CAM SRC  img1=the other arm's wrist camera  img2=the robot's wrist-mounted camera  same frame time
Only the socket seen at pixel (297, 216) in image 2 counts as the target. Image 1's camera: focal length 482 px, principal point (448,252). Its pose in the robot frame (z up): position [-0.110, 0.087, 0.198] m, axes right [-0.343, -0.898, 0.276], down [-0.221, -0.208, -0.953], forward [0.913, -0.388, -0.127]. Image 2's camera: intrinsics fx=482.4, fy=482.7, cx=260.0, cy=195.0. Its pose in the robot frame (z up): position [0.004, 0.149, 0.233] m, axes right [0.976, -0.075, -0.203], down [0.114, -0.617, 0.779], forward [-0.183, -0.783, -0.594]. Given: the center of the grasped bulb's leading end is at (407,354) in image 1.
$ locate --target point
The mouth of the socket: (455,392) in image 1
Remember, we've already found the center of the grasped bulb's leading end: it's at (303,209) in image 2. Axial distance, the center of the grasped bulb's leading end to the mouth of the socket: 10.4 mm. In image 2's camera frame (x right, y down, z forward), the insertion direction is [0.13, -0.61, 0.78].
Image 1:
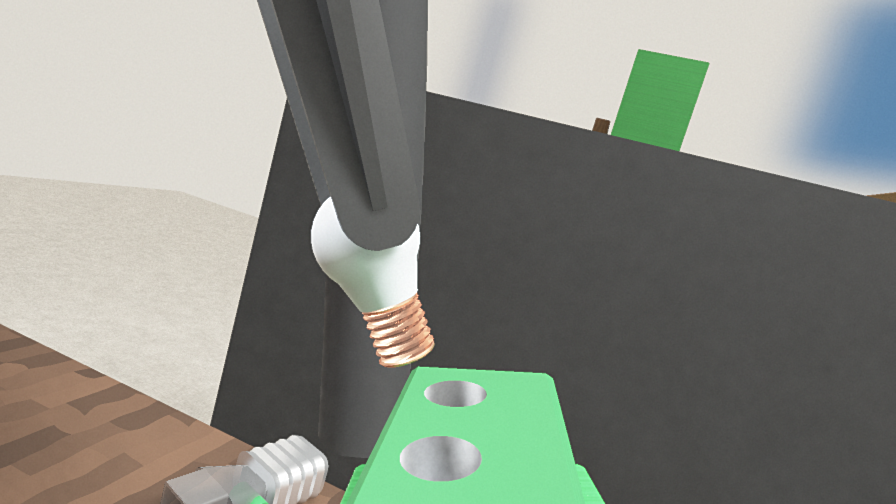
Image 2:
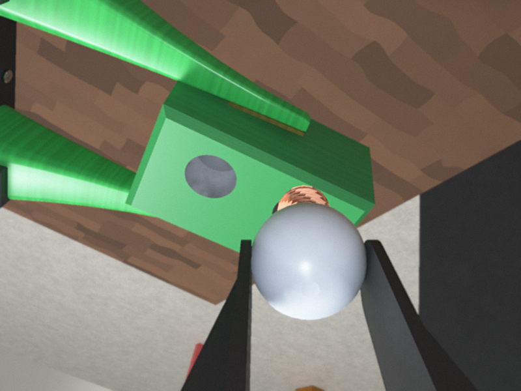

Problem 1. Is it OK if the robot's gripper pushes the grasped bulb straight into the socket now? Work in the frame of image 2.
Not yet. Tilt the grasped bulb's back end 3 degrees left and 18 degrees farther from the camera, pivoting on its leading end. Shift the grasped bulb 2 mm left and 11 mm farther from the camera. Then slide it straight in.
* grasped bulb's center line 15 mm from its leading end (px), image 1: (387,295)
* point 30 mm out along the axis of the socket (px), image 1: (457,271)
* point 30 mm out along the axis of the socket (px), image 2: (289,294)
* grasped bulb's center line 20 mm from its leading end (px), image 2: (306,241)
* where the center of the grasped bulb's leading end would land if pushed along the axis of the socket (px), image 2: (305,186)
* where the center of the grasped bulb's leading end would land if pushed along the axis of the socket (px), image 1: (407,395)

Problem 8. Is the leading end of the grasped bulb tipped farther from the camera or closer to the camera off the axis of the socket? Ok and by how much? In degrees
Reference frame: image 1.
2 degrees farther

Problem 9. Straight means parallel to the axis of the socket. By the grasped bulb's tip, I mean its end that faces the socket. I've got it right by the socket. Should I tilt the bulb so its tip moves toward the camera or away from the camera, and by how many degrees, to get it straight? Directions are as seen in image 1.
Tip toward the camera, 2°
